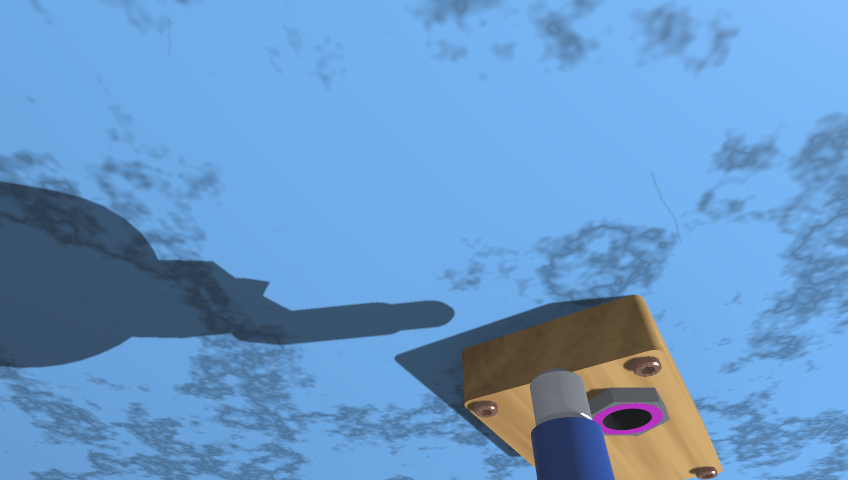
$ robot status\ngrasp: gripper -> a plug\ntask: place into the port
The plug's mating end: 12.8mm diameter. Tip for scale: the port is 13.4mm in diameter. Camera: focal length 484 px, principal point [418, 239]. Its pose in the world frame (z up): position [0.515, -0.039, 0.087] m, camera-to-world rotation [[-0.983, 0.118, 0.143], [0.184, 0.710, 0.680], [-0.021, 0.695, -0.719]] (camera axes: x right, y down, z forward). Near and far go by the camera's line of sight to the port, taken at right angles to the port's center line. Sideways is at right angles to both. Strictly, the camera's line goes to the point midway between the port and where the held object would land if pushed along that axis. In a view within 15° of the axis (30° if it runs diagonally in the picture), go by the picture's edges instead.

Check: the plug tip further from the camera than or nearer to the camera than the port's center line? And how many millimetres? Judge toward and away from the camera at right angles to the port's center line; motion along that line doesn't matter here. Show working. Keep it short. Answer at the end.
Tip at [554, 377], port at [626, 419]
Gap along the axis ≈ 1.4 mm
Pushed straight in, it lands at [553, 372]
Its miss has a component of 57.3 px nearer to the camera
Scale that way ≈ 1.8 px/mm
Offset = 57.3 / 1.8 = 31.8 mm
Final answer: 31.8 mm nearer
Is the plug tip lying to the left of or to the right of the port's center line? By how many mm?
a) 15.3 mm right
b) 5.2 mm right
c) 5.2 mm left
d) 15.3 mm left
d
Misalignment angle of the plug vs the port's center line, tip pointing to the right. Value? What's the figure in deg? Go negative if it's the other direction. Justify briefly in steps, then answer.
Tip at [554, 377]
20 mm back along its center line: [571, 459]
If it were straight, that would be at [571, 459]
The difference has a component of 0.0 px to the left
At about 4.68 px/mm, that's 0.0 / 4.68 = 0.0 mm
Its rear end leans asin(0.0 / 20) = 0° that way
Final answer: 0
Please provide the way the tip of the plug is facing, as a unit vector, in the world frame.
[0.00, 0.00, -1.00]
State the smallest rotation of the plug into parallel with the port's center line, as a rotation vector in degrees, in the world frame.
[0, 0, 0]
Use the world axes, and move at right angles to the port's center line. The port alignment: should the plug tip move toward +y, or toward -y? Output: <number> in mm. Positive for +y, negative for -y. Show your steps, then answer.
Move to the right ≈ 15.3 mm, along [-0.98, -0.17, 0.00]
Move further from the camera ≈ 31.8 mm, along [-0.17, 0.98, 0.00]
y: 15.3 × -0.17 + 31.8 × 0.98 = 28.6 mm
Final answer: 28.6
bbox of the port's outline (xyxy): [602, 408, 651, 430]
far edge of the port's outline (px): [628, 429]
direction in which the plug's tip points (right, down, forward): [0.02, -0.69, 0.72]
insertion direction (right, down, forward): [0.02, -0.69, 0.72]
